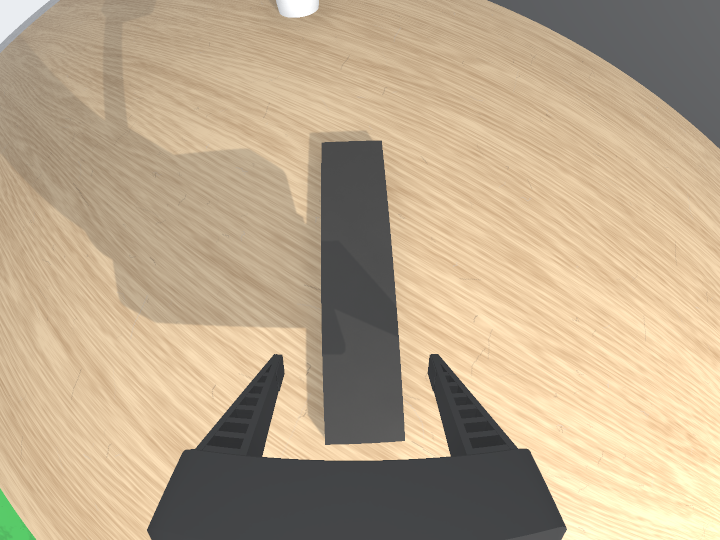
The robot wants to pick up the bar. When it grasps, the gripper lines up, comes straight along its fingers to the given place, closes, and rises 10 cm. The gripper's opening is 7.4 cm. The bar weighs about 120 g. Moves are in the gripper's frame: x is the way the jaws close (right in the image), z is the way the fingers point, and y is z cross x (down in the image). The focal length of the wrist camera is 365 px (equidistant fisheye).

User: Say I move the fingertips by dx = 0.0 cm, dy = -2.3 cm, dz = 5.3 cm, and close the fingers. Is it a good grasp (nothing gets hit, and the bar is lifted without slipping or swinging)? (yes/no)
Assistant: yes

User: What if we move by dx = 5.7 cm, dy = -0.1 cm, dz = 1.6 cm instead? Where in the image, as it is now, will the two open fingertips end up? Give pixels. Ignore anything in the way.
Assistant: (392, 346) and (517, 341)

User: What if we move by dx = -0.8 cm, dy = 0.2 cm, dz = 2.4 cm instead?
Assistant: (276, 343) and (406, 343)

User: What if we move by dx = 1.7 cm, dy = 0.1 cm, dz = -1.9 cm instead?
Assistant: (312, 389) and (468, 385)
